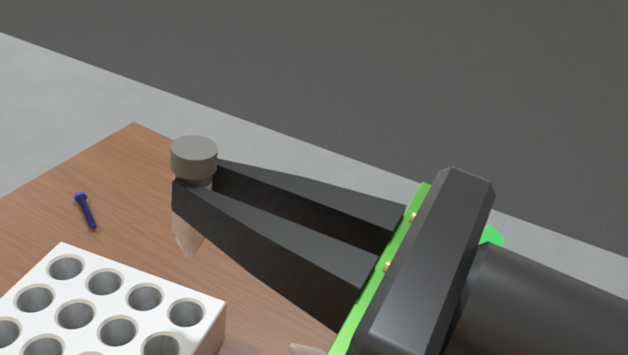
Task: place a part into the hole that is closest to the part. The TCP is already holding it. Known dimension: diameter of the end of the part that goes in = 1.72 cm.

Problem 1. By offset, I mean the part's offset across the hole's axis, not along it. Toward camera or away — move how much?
1.9 mm toward the camera.

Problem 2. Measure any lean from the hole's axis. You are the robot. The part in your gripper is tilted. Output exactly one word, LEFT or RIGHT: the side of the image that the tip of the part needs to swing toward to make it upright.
RIGHT

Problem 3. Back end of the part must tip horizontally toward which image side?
Left

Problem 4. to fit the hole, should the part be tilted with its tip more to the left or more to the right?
right

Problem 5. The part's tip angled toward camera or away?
toward

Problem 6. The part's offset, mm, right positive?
1.8 mm
